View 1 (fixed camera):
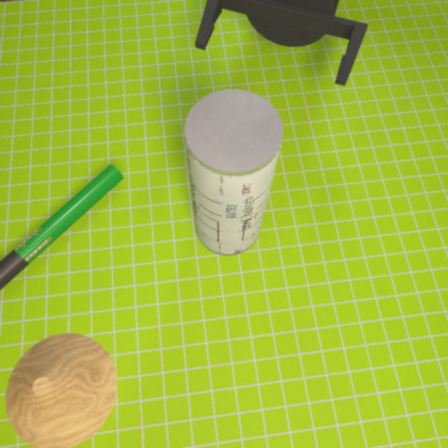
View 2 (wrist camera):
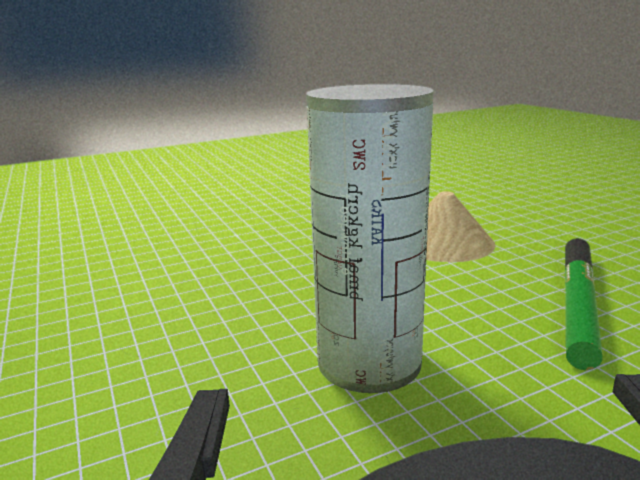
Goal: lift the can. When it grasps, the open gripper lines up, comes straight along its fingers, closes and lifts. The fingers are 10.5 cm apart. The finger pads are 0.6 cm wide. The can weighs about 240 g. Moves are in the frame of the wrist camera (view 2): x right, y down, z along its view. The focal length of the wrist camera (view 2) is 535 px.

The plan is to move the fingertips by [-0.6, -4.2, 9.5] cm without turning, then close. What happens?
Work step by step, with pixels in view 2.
Open fingertips: [251, 242] and [484, 234]
Their height above the table: 7.0 cm
Way in: clear.
The fingers overlap it by 1.9 cm from their tips.
Width at the pads: 4.9 cm
Once gripped, the pads press on it about 20° from head-on.
Weight: about 240 g
Center of mass: [369, 239]
The pads can hold that.
Answer: It's held firmly, and lifts cleanly.

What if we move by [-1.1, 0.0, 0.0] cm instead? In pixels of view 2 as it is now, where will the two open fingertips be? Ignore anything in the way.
[190, 396] and [574, 382]

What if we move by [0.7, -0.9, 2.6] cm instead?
[265, 344] and [591, 333]

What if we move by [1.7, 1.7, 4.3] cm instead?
[297, 409] and [594, 399]
